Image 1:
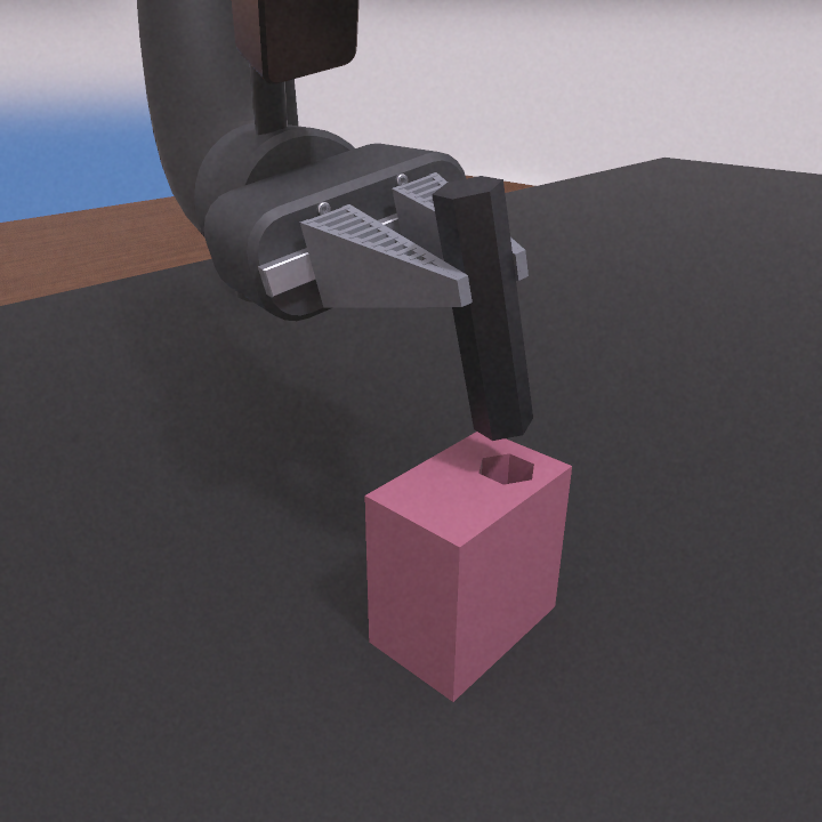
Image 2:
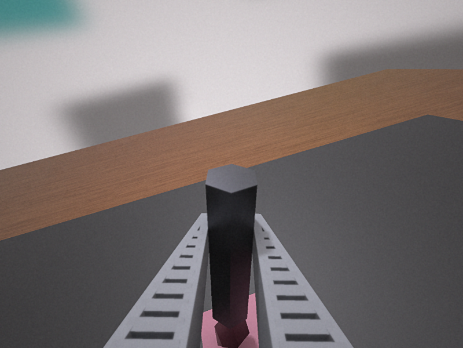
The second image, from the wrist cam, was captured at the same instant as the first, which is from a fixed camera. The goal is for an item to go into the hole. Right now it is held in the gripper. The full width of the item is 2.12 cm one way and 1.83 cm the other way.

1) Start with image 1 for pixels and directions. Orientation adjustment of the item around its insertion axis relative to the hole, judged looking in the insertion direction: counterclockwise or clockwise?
counterclockwise
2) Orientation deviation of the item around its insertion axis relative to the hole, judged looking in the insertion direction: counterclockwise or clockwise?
clockwise
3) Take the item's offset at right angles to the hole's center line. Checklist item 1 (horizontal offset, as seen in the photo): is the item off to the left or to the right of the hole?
Left
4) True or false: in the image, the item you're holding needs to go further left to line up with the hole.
False
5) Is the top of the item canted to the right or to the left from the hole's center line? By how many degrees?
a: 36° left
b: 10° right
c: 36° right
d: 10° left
d
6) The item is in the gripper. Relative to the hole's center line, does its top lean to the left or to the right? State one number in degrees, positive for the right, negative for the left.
-10
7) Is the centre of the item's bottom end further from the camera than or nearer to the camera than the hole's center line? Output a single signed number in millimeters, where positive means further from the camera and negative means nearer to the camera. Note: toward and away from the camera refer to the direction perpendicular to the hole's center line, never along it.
-2.1
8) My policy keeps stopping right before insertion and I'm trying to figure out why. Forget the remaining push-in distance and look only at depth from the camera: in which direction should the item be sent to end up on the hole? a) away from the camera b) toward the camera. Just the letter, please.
a
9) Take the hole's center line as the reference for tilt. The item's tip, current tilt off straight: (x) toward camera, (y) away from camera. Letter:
y
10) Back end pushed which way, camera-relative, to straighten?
Away from the camera.
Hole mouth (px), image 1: [506, 468]
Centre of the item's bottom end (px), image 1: [503, 423]
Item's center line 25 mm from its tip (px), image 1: [494, 361]
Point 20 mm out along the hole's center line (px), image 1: [510, 420]
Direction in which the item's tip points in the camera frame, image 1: [0.19, 0.84, 0.51]
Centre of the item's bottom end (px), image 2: [230, 308]
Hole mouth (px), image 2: [231, 329]
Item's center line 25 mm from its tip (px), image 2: [230, 279]
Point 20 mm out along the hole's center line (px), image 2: [224, 308]
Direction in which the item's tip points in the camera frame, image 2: [-0.01, 0.87, 0.49]
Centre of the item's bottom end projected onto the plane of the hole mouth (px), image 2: [236, 328]
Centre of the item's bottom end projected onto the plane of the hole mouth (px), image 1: [500, 471]
